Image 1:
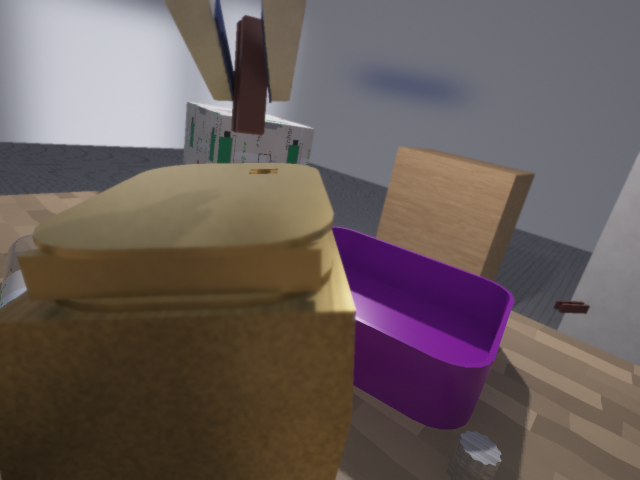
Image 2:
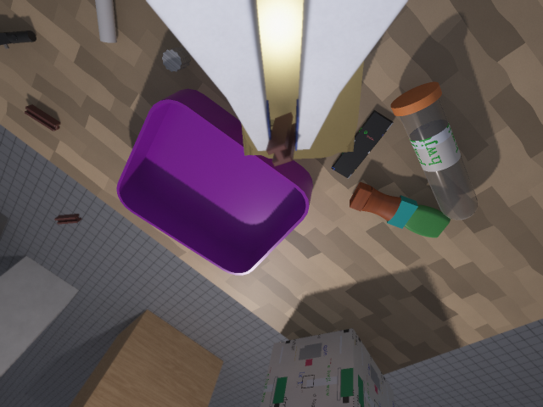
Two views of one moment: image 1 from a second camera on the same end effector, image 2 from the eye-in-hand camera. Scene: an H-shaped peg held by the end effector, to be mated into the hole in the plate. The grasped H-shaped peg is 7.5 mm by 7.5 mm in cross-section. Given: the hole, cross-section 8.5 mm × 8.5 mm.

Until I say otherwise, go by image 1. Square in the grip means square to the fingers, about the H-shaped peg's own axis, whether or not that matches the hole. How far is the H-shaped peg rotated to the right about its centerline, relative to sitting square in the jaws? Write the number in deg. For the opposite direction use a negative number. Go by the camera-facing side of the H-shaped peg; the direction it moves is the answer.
22

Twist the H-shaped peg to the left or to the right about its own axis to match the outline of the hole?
Left

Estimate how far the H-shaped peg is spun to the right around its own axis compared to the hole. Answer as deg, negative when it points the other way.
22

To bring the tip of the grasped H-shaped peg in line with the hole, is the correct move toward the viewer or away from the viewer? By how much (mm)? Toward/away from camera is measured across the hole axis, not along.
6.1 mm away

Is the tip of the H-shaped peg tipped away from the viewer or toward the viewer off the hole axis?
Toward

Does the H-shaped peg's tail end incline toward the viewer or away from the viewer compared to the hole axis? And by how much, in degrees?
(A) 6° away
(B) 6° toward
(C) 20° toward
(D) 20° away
A

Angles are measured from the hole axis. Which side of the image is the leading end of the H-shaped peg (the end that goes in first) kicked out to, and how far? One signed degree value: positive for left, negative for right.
7°

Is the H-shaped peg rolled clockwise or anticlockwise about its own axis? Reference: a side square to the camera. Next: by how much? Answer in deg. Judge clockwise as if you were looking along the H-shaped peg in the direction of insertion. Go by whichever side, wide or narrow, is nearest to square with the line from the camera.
16° anticlockwise
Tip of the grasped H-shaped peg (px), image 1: (247, 133)
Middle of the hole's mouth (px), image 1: (263, 171)
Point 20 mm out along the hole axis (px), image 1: (260, 102)
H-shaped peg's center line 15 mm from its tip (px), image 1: (250, 77)
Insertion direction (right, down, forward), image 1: [0.00, 0.94, 0.35]
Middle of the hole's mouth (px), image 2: (278, 128)
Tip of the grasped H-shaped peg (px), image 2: (286, 122)
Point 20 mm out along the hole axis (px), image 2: (278, 143)
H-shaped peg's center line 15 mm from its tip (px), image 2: (283, 138)
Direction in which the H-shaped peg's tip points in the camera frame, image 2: [0.13, -0.62, 0.78]
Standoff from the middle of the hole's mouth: 11.9 mm
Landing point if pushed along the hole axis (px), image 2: (285, 114)
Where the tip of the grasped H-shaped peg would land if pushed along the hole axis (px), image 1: (250, 175)
